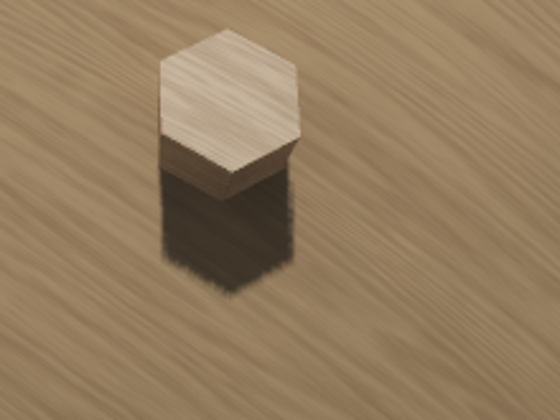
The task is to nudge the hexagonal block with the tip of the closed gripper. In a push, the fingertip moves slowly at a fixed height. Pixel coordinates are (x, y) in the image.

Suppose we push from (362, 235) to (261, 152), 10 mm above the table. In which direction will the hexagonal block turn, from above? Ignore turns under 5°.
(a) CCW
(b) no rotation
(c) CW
b
